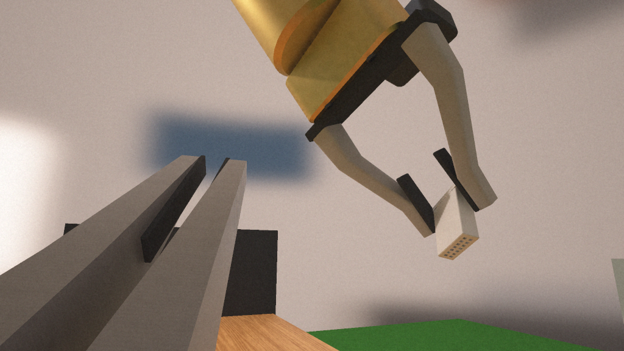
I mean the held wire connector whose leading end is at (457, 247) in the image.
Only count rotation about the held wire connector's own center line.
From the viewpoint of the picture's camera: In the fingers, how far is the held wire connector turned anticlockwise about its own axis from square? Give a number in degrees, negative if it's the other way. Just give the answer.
20
